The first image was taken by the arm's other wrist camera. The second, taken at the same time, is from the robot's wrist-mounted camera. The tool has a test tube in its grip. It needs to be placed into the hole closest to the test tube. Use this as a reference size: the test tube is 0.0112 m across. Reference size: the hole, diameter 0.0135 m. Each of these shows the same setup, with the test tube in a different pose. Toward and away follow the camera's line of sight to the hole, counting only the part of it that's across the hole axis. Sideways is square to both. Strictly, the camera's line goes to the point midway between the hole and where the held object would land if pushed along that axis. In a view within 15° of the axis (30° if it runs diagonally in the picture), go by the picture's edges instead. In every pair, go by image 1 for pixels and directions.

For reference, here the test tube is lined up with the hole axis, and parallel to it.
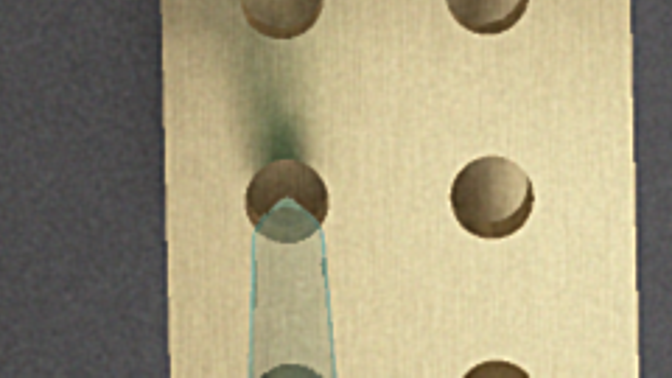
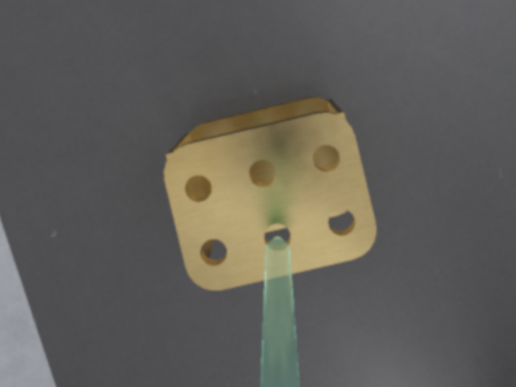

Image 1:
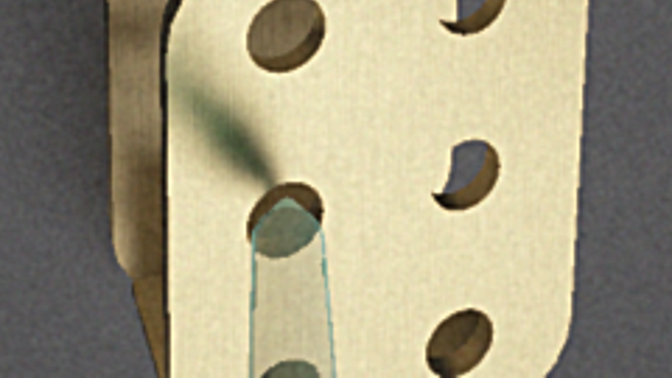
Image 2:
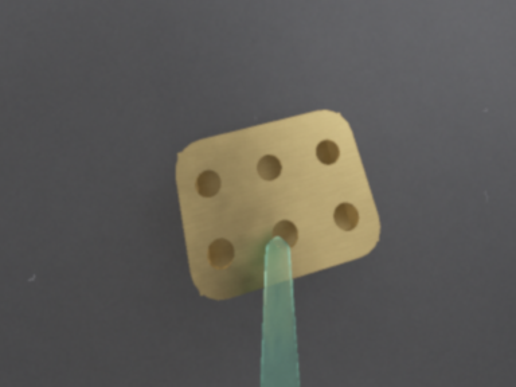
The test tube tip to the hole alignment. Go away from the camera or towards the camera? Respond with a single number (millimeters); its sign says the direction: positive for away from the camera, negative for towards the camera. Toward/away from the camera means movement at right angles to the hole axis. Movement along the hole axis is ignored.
4.2
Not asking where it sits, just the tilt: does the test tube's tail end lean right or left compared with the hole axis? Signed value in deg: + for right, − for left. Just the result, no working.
-14
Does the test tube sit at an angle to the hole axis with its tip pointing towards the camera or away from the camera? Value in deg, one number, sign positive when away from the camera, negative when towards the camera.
17
